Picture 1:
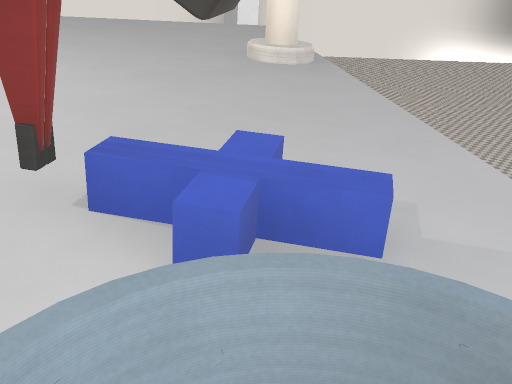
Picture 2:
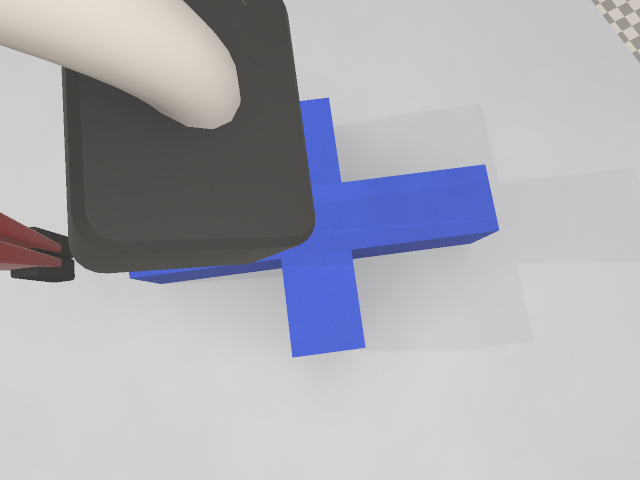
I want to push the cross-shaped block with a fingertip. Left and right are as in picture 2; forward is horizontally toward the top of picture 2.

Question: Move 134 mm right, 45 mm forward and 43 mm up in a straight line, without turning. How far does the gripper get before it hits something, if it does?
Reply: About 31 mm
